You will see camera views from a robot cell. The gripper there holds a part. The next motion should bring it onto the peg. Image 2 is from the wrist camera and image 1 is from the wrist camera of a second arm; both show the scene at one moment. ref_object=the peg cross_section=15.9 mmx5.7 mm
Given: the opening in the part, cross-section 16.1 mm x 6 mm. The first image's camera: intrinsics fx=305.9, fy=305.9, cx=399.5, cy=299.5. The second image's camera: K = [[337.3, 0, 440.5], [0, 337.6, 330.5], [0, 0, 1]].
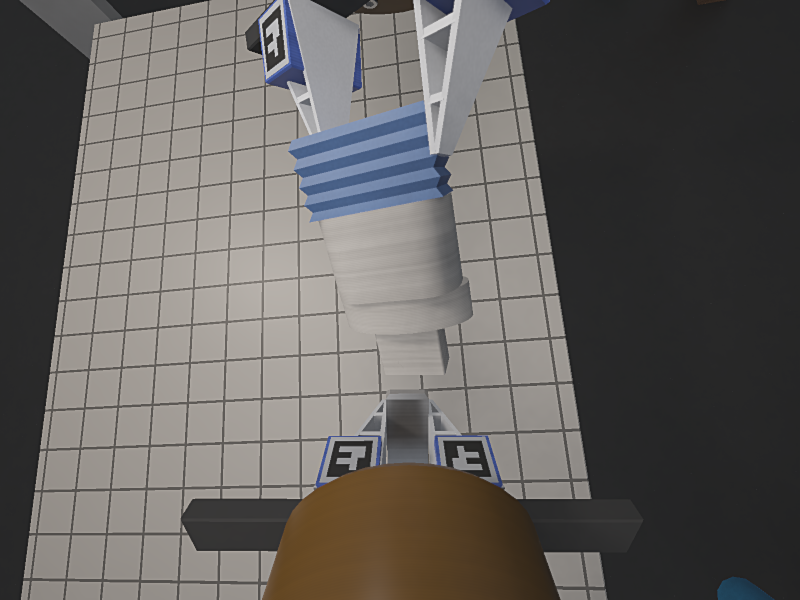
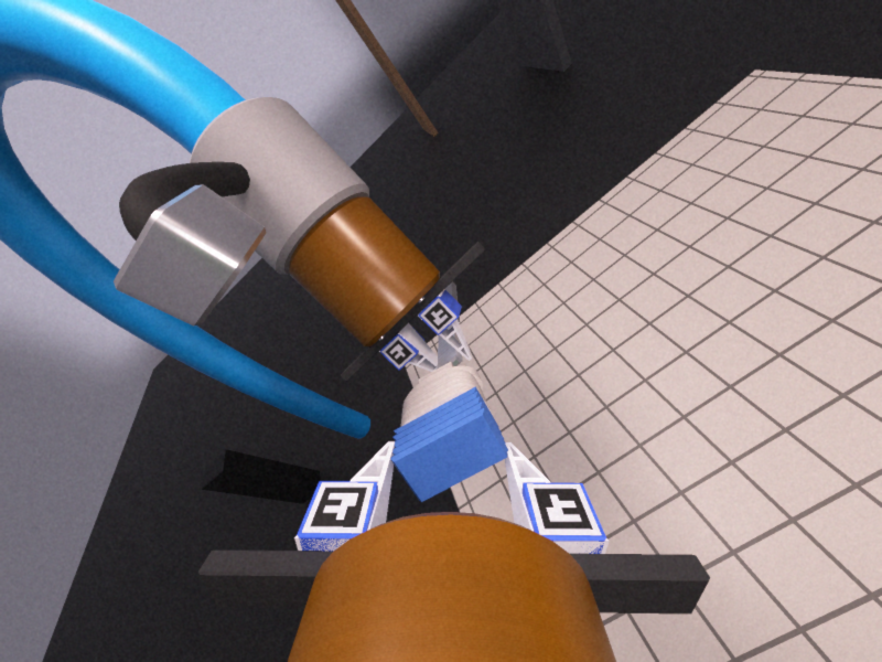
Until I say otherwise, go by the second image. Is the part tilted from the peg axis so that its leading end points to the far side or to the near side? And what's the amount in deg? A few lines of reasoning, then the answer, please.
If it were straight, the part would be seen about 33° from end-on
It's seen about 22° from end-on
Its back end leans 33 - 22 = 11° to the near side, so its leading end points to the far side
Answer: Far side, 11°
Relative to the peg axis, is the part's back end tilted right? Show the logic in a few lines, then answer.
Leading end at [439, 378]
50 mm back along its center line: [445, 423]
If it were straight, that would be at [437, 442]
The difference has a component of 8.3 px right
At about 2.36 px/mm, that's 8.3 / 2.36 = 3.5 mm
Its back end leans asin(3.5 / 50) = 4° that way, so its leading end points left
Answer: Yes
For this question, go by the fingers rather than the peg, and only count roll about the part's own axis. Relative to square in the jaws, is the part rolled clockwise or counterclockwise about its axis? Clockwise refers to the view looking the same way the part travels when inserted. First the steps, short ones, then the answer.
Across its leading end, its midline runs from [423, 387] to [455, 369]
Square in the fingers, that would run from [420, 378] to [457, 377]
So it's rolled about 29° counterclockwise
Answer: Counterclockwise
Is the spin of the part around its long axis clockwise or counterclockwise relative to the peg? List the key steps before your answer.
Across its leading end, its midline runs from [423, 387] to [455, 369]
Matched to the peg, that would run from [426, 390] to [452, 365]
So it's rolled about 16° clockwise
Answer: Clockwise
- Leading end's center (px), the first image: [417, 366]
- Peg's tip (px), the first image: [407, 391]
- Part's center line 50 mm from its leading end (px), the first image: [387, 221]
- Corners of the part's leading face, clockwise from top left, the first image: [393, 358], [449, 356], [445, 375], [384, 375]
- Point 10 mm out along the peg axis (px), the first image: [407, 367]
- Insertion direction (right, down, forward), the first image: [0.01, 0.96, 0.27]
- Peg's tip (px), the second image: [449, 367]
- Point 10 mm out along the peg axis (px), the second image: [450, 376]
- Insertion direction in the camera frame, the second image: [0.01, -0.43, 0.91]
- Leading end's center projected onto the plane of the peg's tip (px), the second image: [439, 365]
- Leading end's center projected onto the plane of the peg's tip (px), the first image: [417, 399]
